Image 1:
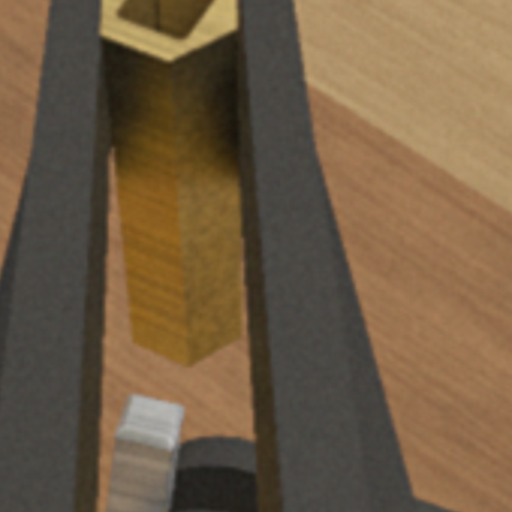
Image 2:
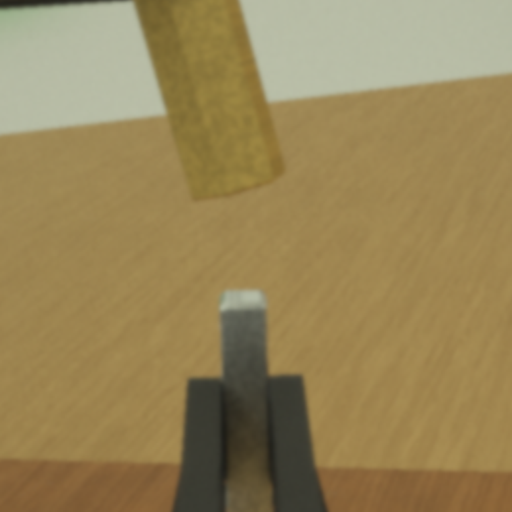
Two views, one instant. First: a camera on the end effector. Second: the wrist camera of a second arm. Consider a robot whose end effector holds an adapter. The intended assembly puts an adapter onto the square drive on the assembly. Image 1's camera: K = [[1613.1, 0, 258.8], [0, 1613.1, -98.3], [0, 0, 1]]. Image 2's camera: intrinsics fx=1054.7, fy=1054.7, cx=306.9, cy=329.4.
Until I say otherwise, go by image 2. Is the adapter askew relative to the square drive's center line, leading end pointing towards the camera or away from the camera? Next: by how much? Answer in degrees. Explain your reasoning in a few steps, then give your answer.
If it were straight, the adapter would be seen about 78° from end-on
It's seen about 83° from end-on
Its rear end leans 83 - 78 = 5° away from the camera, so its leading end points towards the camera
Answer: towards, 5°
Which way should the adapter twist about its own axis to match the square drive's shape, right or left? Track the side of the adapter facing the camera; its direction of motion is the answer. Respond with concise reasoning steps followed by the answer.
Across its leading end, its midline runs from (200, 196) to (280, 177)
Matched to the square drive, that would run from (198, 198) to (282, 175)
So it's rolled about 16° left
Answer: right
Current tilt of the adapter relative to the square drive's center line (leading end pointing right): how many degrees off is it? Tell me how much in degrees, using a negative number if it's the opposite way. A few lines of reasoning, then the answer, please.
Leading end at (240, 186)
20 mm back along its center line: (195, 29)
If it were straight, that would be at (235, 24)
The difference has a component of 40.5 px left
At about 8.23 px/mm, that's 40.5 / 8.23 = 4.9 mm
Its rear end leans asin(4.9 / 20) = 14° that way, so its leading end points right
Answer: 14
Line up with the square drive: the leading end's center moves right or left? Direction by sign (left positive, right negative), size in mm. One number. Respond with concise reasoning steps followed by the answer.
Leading end at (240, 186), square drive at (242, 295)
Gap along the axis ≈ 15.4 mm
Pushed straight on, it lands at (243, 301)
Its miss has a component of 0.7 px right
Scale that way ≈ 7.49 px/mm
Offset = 0.7 / 7.49 = 0.1 mm
Answer: 0.1
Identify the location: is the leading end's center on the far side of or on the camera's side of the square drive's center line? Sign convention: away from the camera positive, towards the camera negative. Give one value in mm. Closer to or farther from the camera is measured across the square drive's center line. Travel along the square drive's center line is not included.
-2.2
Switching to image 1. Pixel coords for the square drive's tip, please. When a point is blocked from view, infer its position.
(150, 416)
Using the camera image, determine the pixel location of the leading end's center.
(186, 314)
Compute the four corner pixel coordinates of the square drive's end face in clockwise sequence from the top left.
(132, 392), (180, 403), (169, 440), (120, 429)
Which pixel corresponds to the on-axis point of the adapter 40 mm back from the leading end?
(170, 50)
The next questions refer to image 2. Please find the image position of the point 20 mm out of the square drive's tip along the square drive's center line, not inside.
(238, 147)
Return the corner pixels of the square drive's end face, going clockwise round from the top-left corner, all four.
(223, 290), (261, 289), (262, 301), (223, 302)
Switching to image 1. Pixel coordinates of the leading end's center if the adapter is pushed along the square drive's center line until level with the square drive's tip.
(171, 420)
